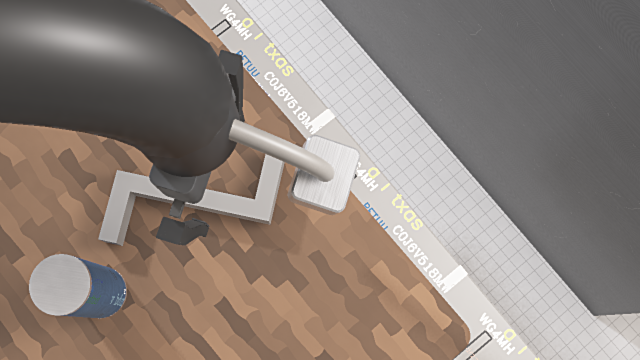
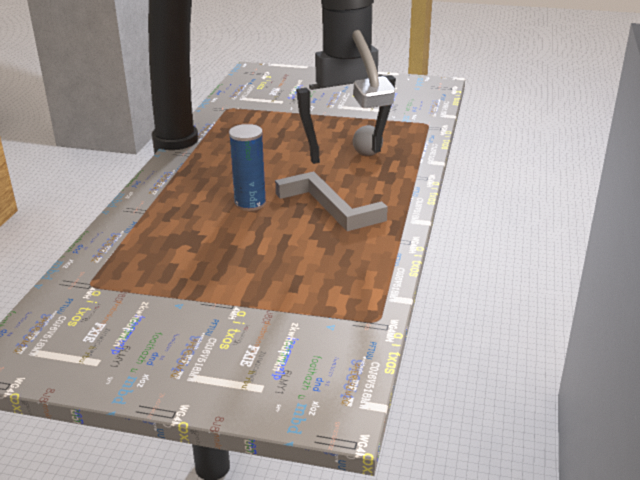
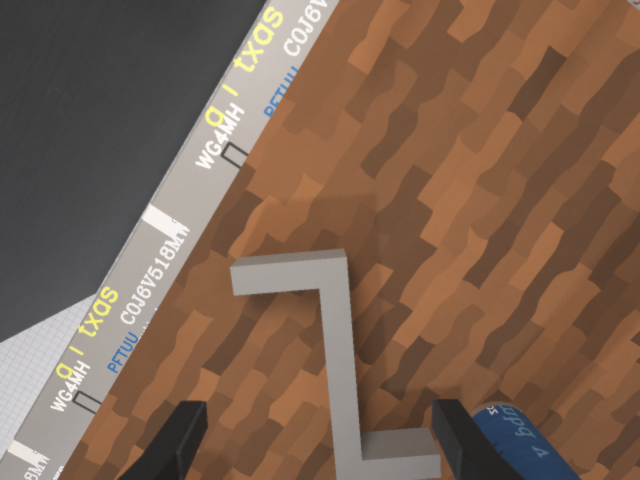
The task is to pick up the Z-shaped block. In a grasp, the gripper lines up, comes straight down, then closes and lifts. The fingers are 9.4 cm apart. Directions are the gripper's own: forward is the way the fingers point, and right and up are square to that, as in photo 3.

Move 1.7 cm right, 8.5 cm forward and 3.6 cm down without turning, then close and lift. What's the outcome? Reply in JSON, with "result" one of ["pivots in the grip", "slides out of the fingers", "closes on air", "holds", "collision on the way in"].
{"result": "holds"}
